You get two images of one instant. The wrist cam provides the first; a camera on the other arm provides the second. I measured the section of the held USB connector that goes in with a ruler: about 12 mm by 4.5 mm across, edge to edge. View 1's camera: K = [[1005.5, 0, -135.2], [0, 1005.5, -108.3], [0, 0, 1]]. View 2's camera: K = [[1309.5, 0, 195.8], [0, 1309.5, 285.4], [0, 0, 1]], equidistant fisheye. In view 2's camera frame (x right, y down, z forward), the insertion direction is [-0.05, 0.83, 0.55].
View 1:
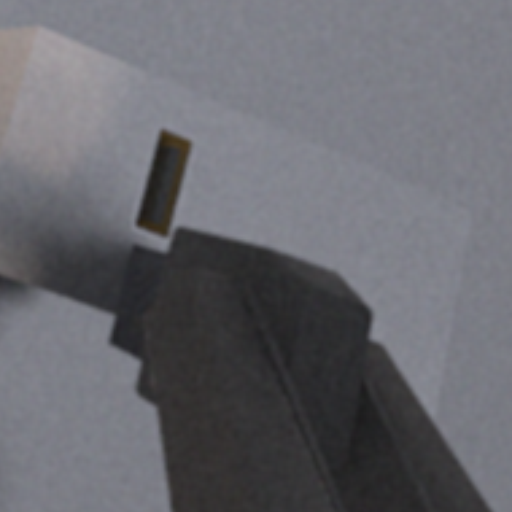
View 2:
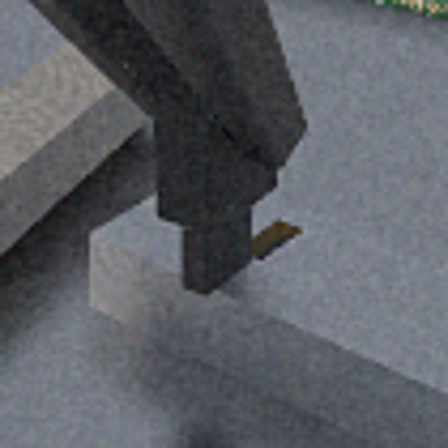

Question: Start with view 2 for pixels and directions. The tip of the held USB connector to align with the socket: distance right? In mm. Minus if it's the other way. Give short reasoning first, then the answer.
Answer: Tip at [217, 275], socket at [269, 240]
Gap along the axis ≈ 0.4 mm
Pushed straight in, it lands at [217, 277]
Its miss has a component of 48.6 px left
Scale that way ≈ 6.63 px/mm
Offset = 48.6 / 6.63 = 7.3 mm
Answer: 7.3

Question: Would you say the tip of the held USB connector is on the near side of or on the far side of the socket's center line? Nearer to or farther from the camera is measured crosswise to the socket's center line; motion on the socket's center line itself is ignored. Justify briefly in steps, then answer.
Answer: View 2: tip at [217, 275], socket at [269, 240]
View 1: tip at [136, 297], socket at [163, 183]
Let g be the gap along the axis, d the offset away from view 2's camera, and s the offset to the right in view 2
s ≈ -7.3 mm
In view 2 it looks -5.9 mm out along the axis: 0.86 g + 0.52 d + 0.01 s = -5.9
In view 1 it looks 13.8 mm across the axis (down is positive): -0.93 d - 0.37 s = 13.8
Solving: g = 0.4 mm, d = -11.9 mm
Answer: near side

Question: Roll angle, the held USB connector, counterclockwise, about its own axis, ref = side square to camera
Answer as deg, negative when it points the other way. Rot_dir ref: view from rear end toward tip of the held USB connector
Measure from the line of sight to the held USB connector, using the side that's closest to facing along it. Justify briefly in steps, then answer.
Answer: Across its tip, its midline runs from [205, 271] to [230, 280]
Square to the camera, that would run from [202, 275] to [232, 275]
So it's rolled about 34° clockwise
Answer: -34

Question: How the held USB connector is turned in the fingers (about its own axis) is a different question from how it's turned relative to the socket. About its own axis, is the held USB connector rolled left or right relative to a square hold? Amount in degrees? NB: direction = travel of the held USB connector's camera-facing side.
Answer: right, 3 deg

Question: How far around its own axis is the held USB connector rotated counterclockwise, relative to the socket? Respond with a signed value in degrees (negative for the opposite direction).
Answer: 1

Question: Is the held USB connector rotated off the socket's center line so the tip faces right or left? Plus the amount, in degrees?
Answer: right, 3 deg
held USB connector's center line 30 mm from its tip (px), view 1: [295, 362]
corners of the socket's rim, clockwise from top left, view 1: [160, 127], [193, 140], [167, 240], [133, 226]
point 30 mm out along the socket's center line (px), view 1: [342, 215]
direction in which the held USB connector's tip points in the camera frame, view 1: [-0.23, 0.19, 0.96]
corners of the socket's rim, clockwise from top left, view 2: [232, 250], [278, 219], [304, 230], [260, 262]
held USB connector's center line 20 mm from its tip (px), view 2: [218, 152]
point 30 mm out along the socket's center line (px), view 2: [286, 62]
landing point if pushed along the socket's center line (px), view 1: [134, 297]

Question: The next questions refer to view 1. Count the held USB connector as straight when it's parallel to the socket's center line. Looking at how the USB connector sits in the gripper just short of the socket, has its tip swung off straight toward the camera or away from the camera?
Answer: Its tip has swung 4° away from the camera.

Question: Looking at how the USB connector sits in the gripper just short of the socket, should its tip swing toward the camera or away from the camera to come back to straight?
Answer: Its tip should swing 4° toward the camera.

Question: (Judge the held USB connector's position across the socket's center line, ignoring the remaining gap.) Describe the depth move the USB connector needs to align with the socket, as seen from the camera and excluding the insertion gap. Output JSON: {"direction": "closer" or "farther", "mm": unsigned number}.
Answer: {"direction": "farther", "mm": 1.1}

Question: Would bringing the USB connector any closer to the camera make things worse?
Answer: Yes
